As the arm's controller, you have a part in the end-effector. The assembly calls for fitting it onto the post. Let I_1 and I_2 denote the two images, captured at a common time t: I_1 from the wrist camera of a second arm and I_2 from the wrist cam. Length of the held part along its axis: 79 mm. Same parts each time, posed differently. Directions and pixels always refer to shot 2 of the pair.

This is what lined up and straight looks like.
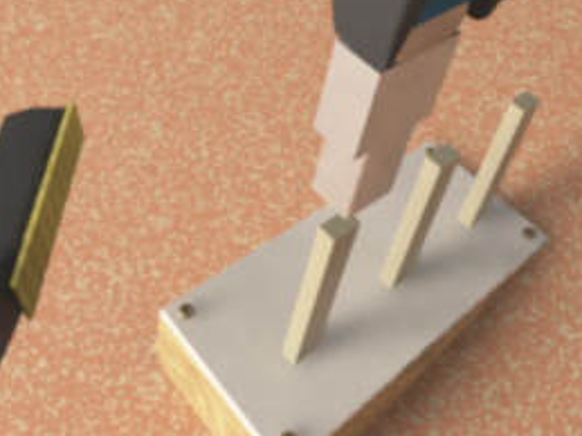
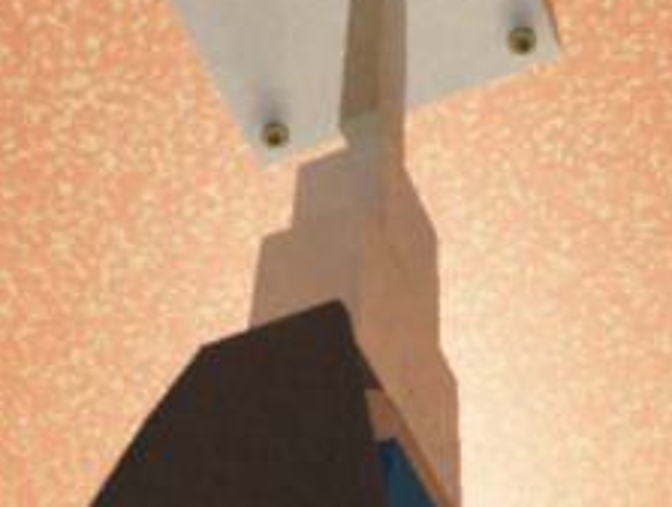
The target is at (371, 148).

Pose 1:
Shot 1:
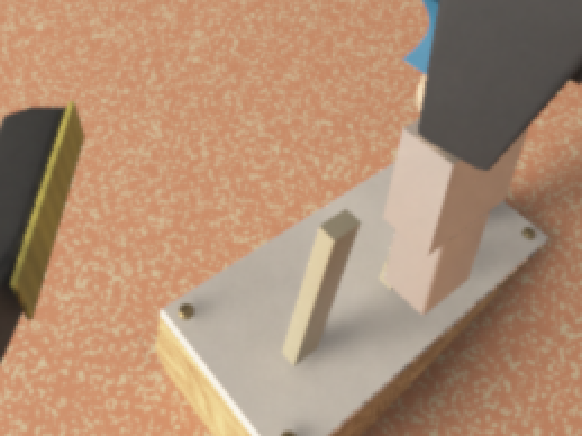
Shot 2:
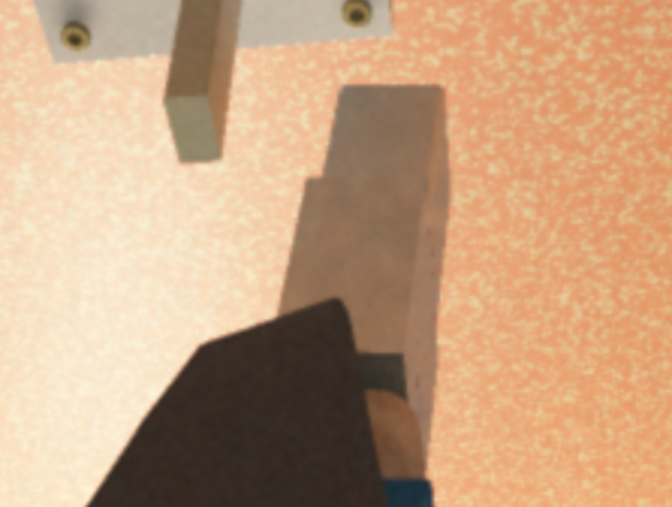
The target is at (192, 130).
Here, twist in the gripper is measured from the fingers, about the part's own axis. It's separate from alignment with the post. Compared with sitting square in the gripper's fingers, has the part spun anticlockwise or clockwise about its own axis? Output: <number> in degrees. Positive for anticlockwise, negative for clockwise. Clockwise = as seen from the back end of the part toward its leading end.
-20

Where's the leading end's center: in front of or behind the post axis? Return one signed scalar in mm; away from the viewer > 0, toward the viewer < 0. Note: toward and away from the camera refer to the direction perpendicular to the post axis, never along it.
-6.4

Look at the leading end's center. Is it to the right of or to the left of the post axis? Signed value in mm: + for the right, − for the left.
25.6

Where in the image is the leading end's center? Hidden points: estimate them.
(397, 142)

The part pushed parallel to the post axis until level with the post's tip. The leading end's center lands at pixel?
(396, 109)

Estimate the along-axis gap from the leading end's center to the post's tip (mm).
7.0

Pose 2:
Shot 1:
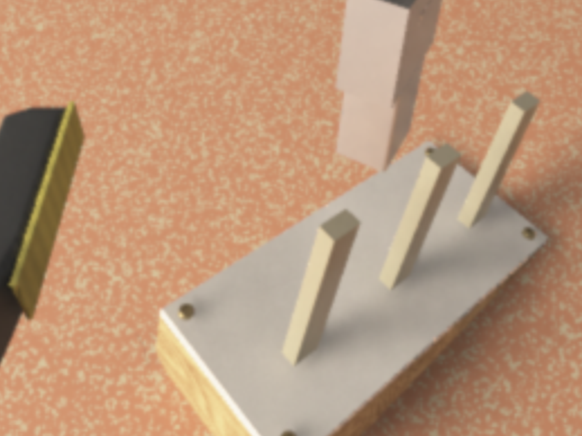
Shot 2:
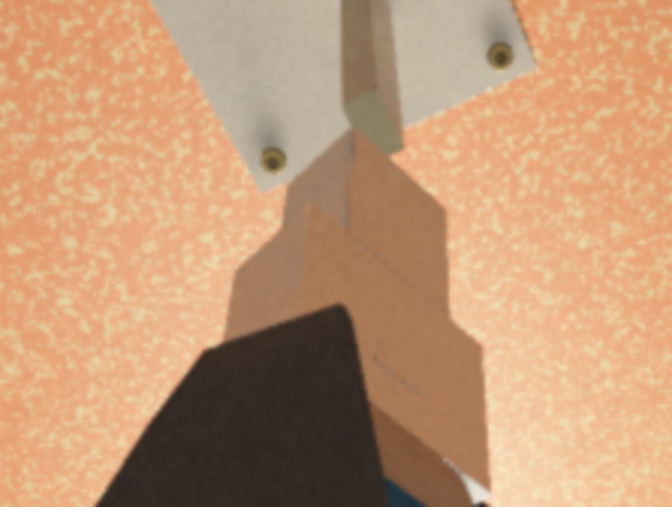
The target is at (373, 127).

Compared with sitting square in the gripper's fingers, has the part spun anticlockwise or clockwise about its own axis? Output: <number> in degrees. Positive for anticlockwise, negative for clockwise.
22

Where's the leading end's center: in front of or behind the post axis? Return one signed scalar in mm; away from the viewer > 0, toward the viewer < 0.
-2.8

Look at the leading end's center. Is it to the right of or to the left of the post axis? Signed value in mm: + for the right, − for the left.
-1.4

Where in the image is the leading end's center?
(367, 199)

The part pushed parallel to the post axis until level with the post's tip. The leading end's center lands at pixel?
(363, 109)

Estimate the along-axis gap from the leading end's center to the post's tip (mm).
29.0

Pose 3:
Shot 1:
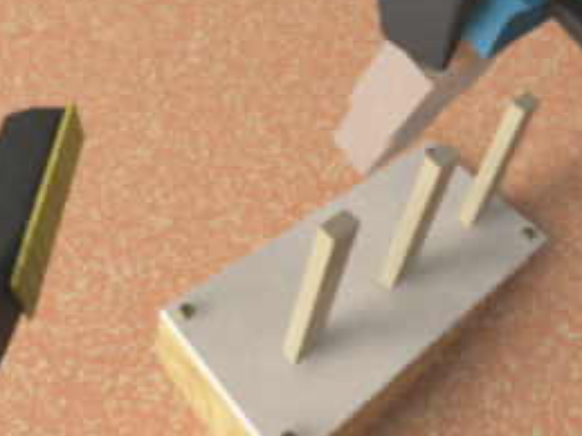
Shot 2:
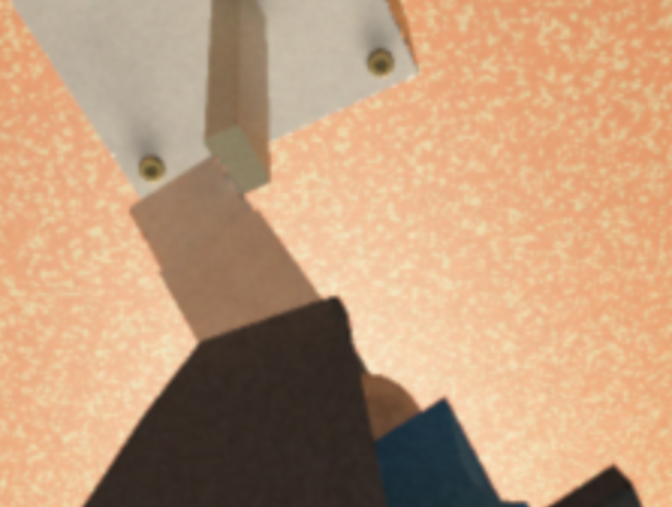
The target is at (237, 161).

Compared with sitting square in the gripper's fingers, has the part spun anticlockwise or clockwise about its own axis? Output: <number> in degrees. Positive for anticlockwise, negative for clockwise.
1

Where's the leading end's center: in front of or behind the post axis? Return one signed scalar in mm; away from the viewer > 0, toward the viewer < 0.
-3.6

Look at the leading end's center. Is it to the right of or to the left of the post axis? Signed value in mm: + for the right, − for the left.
-4.3

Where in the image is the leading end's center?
(203, 231)

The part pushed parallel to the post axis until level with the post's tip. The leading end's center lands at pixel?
(207, 136)

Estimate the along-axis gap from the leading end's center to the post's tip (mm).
26.1

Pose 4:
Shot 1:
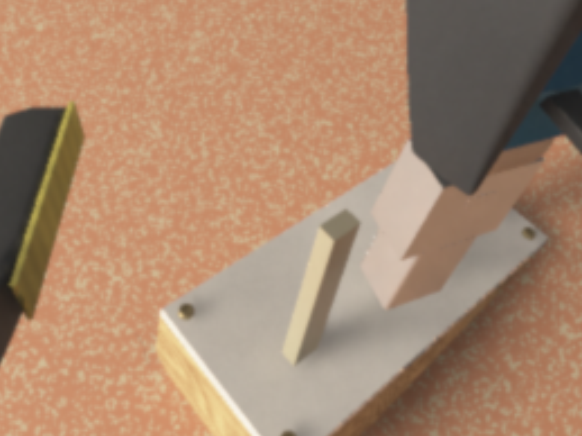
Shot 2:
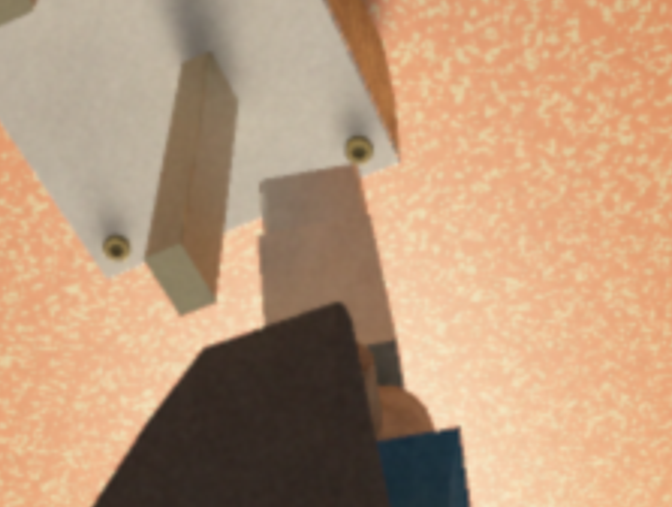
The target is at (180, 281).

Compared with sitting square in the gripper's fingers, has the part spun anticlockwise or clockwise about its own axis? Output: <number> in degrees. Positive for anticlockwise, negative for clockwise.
-15

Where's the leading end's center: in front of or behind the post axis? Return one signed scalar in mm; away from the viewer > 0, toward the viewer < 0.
-10.8

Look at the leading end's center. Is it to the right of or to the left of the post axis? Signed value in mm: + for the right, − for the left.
17.5

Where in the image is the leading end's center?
(319, 230)

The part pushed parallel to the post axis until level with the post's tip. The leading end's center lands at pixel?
(319, 225)

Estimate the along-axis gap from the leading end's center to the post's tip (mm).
1.3
